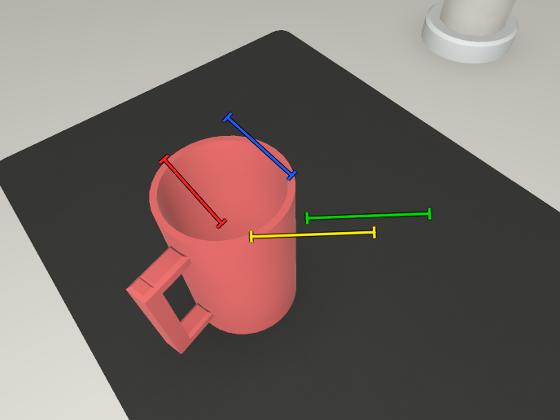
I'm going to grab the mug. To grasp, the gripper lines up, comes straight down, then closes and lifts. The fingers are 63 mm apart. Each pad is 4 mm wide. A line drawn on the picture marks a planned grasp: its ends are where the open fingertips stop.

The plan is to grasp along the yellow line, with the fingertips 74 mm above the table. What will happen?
It's held firmly, and lifts cleanly.
